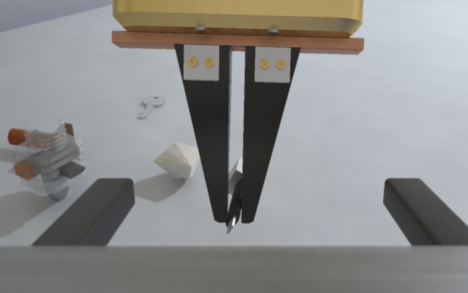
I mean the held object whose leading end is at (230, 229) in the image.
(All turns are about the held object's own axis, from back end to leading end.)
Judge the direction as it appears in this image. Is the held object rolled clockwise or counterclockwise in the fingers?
clockwise
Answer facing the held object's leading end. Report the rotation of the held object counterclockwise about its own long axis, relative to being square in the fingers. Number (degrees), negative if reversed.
-30
